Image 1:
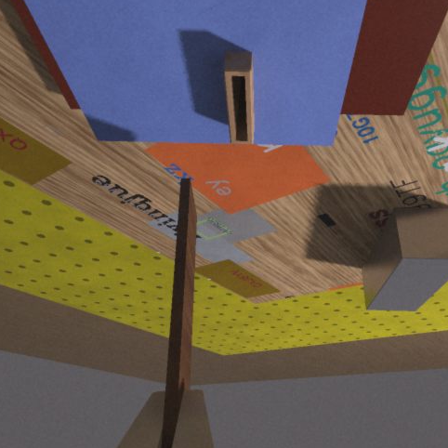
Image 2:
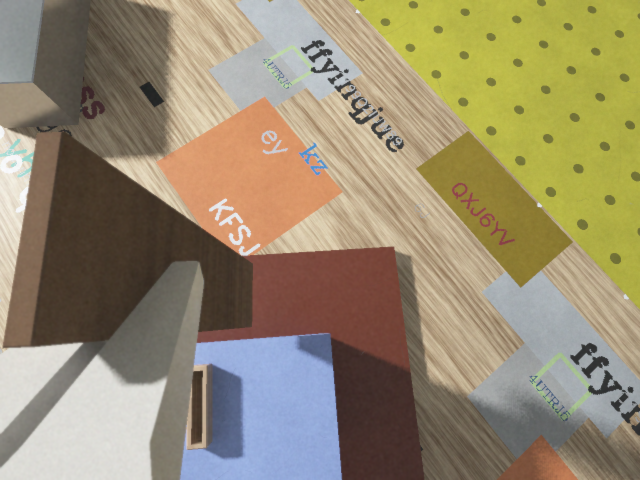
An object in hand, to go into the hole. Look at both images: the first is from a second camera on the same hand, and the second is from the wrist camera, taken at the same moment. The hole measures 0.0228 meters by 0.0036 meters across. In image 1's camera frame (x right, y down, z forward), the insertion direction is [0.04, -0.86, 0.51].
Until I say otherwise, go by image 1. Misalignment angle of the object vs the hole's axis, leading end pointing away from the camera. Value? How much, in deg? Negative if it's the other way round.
3

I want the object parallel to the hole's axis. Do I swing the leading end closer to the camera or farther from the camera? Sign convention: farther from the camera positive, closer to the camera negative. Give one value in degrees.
-3

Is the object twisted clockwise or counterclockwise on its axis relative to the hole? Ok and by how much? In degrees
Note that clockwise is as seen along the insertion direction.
clockwise, 3 degrees

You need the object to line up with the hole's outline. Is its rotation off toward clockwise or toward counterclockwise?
It's off toward clockwise.

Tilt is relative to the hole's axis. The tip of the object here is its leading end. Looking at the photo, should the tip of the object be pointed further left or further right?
It should be pointed further right.

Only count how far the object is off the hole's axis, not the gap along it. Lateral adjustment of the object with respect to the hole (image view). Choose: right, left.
Right

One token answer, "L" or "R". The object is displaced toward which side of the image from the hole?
L

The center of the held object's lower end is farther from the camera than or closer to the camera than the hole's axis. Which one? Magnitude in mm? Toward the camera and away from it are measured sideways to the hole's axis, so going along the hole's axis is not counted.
farther, 38.7 mm

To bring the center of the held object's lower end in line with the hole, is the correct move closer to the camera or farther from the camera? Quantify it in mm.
closer, 38.7 mm

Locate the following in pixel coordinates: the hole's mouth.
(239, 111)

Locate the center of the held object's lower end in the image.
(189, 198)

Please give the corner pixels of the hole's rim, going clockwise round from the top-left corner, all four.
(230, 75), (245, 76), (247, 141), (235, 140)

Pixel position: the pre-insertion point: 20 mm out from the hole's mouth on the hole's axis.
(234, 171)

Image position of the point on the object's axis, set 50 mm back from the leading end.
(181, 347)

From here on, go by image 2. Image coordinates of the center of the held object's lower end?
(248, 294)

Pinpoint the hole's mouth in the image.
(197, 406)

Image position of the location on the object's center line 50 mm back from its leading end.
(194, 279)

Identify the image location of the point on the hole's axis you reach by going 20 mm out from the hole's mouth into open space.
(176, 421)

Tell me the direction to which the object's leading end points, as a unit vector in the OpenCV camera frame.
[0.04, 0.22, 0.97]

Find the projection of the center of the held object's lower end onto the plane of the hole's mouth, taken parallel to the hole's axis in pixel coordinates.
(250, 296)

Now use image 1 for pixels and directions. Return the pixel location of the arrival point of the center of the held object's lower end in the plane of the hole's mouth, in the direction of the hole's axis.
(191, 188)

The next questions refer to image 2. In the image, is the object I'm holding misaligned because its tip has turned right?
Yes

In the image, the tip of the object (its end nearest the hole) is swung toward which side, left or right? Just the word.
right
